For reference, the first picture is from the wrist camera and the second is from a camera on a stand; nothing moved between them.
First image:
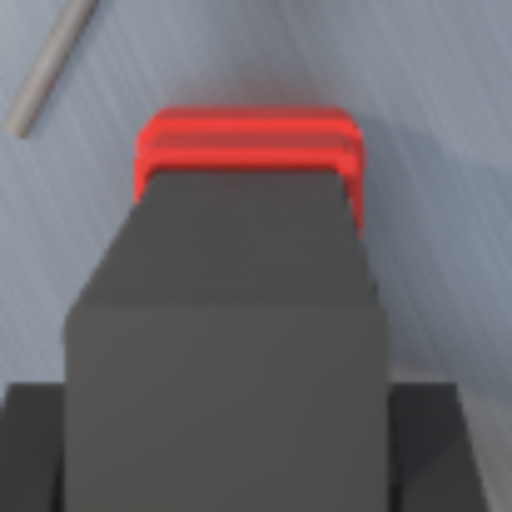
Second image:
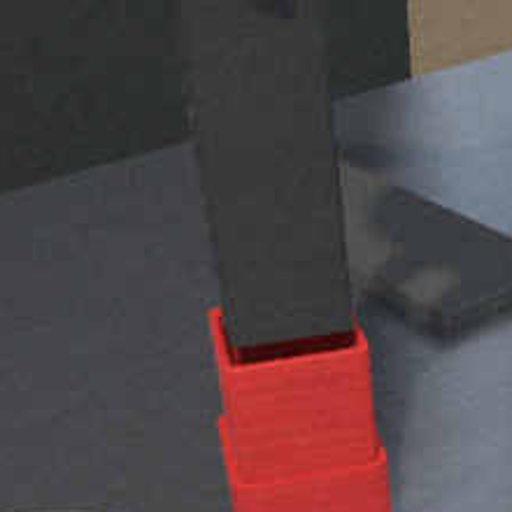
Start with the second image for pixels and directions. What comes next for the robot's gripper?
It's lined up and straight, so push it straight in.
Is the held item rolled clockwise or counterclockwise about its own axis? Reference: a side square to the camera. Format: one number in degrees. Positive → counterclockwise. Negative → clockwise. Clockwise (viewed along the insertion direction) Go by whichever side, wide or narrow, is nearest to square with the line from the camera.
6
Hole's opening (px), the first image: (246, 262)
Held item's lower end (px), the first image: (246, 267)
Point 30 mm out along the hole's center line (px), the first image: (241, 303)
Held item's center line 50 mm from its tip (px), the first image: (238, 344)
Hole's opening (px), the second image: (285, 327)
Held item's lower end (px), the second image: (284, 312)
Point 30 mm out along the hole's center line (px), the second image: (268, 195)
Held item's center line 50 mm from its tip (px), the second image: (253, 77)
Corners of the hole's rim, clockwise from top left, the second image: (217, 311), (334, 293), (357, 345), (232, 365)
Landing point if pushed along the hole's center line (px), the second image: (286, 327)
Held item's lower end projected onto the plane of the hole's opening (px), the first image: (247, 263)
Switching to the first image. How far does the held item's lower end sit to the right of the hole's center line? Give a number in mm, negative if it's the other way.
0.1
